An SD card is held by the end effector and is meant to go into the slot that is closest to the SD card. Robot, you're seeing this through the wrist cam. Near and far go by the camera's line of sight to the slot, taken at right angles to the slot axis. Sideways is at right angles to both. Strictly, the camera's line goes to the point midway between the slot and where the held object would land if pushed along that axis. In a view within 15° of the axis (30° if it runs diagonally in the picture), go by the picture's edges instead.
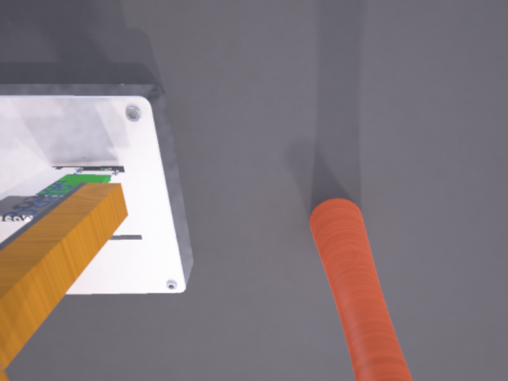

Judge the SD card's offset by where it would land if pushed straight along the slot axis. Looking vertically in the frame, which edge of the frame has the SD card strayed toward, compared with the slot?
The top edge
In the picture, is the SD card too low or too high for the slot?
It's too high in the picture.
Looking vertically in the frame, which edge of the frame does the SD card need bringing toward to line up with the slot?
The bottom edge
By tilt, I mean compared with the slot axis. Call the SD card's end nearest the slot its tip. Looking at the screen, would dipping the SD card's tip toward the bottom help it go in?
No
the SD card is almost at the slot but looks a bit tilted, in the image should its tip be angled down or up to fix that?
its tip should be angled up.
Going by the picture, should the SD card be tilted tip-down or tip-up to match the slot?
tip-up
